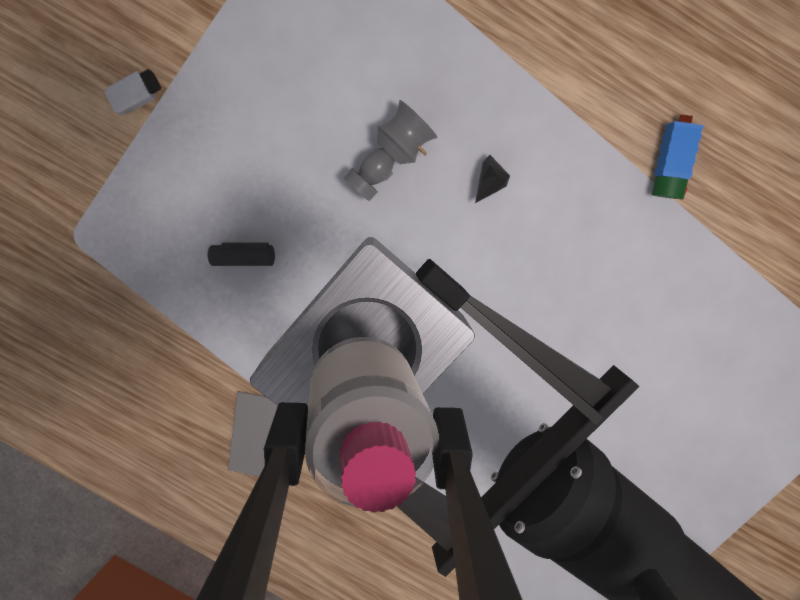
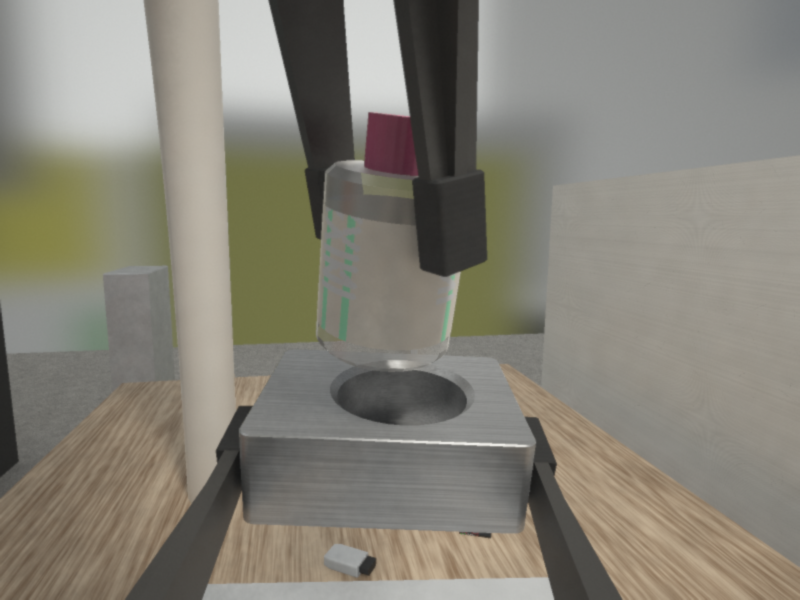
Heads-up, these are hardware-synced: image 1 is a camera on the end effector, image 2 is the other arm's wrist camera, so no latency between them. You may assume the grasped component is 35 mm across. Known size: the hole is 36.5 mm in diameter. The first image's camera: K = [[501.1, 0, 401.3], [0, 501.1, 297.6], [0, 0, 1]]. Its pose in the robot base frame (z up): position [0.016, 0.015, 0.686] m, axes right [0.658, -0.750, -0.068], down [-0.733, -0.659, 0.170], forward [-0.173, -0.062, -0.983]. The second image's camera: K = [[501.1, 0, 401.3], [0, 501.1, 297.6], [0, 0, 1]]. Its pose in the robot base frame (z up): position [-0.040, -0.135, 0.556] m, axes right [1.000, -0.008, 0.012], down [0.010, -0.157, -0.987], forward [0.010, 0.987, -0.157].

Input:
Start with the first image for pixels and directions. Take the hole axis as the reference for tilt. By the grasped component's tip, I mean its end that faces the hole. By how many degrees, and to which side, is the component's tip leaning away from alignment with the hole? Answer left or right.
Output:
6.2 degrees, left

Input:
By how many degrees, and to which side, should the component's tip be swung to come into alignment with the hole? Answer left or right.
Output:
6.2 degrees, right

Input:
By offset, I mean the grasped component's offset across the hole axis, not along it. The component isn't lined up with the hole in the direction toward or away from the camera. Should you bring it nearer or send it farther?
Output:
Nearer

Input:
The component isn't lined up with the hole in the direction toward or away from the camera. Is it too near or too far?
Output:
Too far

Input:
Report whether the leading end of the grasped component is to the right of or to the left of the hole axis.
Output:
left
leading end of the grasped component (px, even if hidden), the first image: [361, 383]
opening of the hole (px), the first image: [367, 351]
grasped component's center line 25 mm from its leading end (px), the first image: [367, 417]
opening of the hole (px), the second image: [402, 388]
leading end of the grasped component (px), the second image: [382, 342]
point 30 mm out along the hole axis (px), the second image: [407, 284]
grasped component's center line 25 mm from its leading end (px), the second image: [391, 252]
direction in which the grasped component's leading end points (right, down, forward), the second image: [-0.11, 0.93, 0.35]
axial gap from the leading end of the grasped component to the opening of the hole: 14.6 mm
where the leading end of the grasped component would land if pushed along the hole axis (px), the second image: [380, 392]
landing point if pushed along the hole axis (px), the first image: [363, 368]
